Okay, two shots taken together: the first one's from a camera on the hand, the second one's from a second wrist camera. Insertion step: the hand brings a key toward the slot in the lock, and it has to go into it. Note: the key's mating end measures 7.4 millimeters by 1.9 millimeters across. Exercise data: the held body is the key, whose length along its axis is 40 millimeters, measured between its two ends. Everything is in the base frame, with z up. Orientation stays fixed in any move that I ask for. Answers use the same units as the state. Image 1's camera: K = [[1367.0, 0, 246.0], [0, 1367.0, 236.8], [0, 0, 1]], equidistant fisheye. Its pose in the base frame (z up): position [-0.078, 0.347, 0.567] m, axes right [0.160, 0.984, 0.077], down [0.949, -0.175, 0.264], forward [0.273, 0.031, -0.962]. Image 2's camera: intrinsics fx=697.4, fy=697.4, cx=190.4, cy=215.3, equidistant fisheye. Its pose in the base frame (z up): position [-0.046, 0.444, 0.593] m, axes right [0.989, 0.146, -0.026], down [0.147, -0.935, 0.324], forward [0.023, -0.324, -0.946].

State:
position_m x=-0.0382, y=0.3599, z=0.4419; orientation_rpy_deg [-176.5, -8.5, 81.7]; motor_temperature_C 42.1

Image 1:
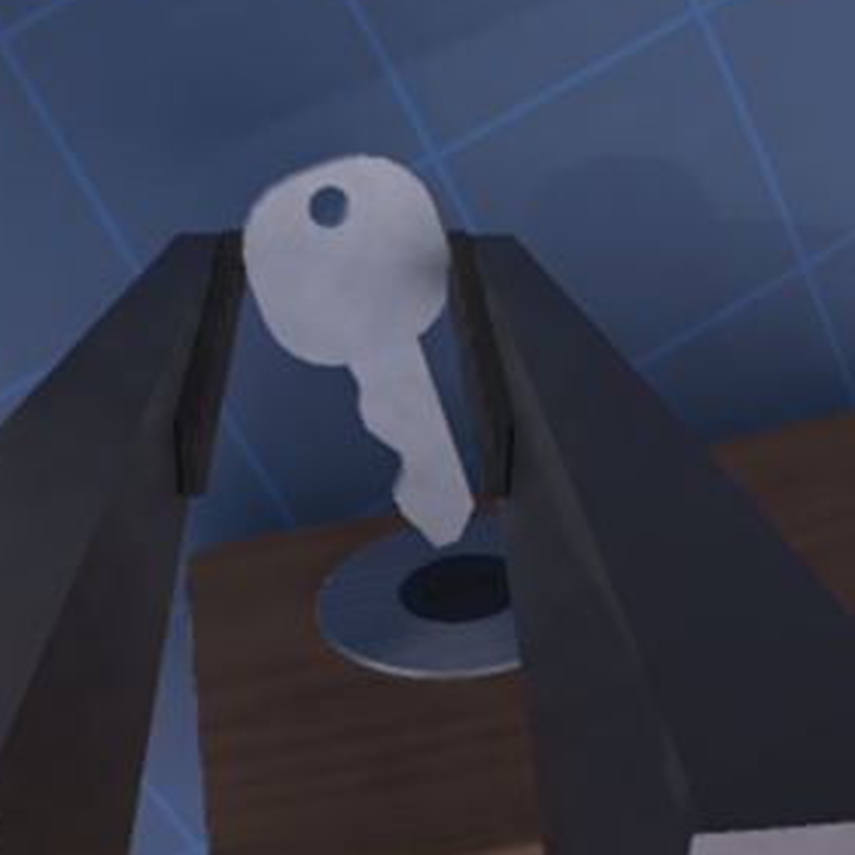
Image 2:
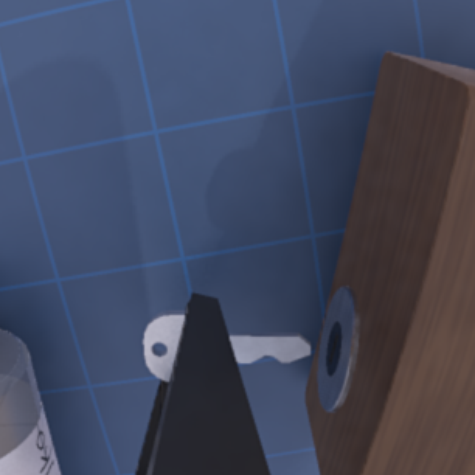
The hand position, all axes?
x=-0.0382, y=0.3599, z=0.4419
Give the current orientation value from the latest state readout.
[-176.5, -8.5, 81.7]
